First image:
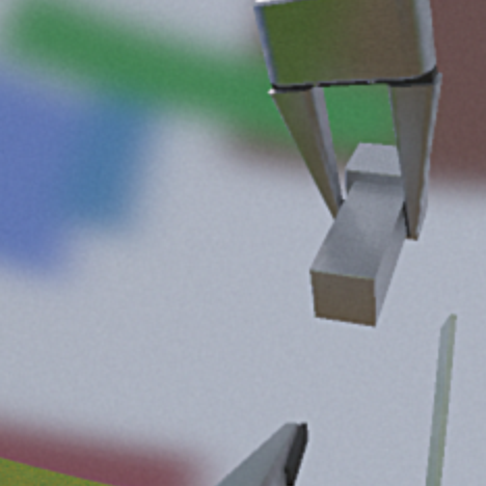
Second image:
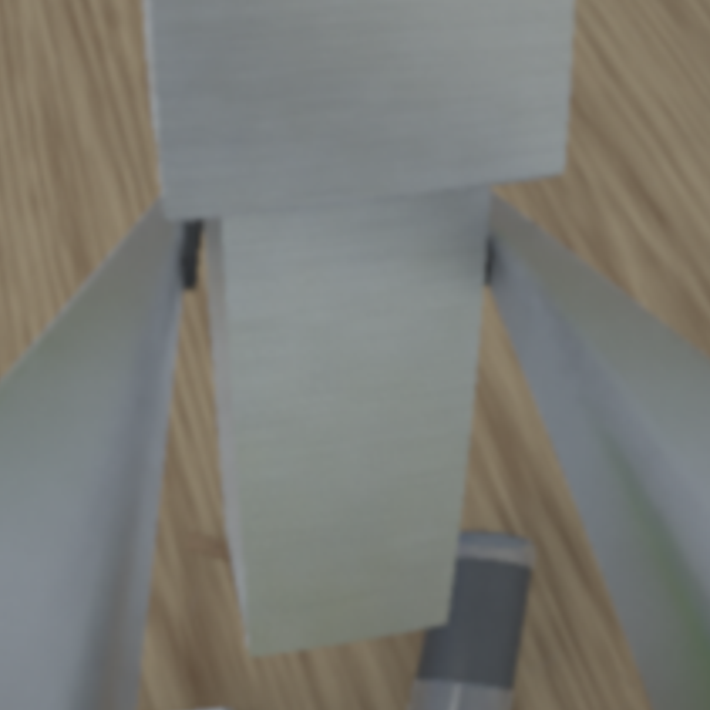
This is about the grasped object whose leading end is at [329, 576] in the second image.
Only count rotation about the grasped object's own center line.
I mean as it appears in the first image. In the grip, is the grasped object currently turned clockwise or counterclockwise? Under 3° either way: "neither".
clockwise
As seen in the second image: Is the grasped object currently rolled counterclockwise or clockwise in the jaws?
counterclockwise
